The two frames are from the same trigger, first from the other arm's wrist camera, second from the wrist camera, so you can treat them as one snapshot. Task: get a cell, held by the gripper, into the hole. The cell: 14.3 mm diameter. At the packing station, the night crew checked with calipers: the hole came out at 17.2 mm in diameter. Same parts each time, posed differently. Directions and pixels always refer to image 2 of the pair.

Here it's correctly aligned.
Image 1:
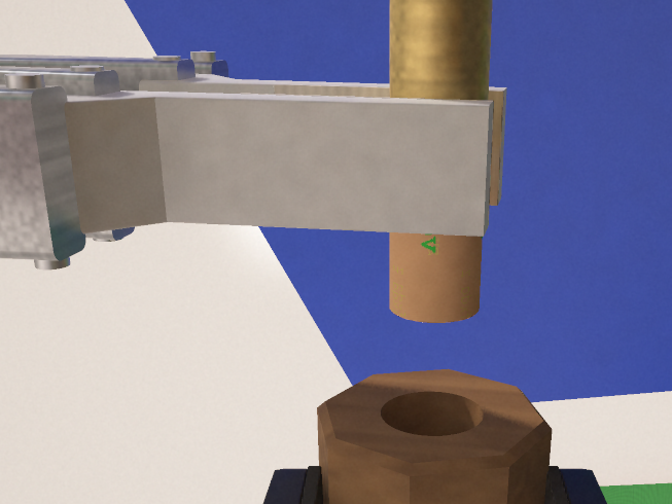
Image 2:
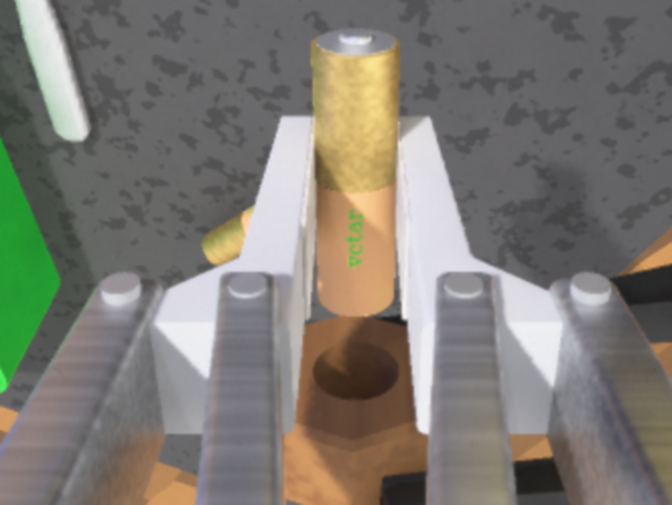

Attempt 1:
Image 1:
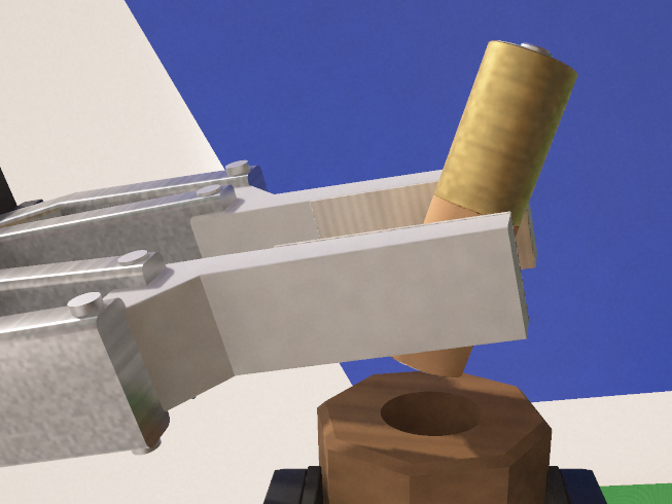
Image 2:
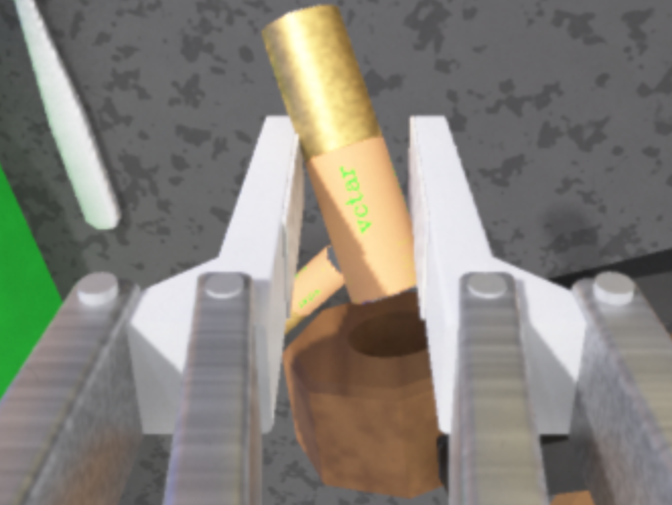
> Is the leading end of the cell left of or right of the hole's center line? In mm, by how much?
right, 0.3 mm
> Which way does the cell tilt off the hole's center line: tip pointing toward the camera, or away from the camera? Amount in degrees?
toward, 18°
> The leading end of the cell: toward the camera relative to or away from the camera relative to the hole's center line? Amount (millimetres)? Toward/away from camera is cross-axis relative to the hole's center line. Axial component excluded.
toward, 2.1 mm
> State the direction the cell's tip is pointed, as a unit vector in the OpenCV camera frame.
[0.32, 0.95, -0.05]
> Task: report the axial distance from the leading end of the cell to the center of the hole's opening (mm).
9.2 mm
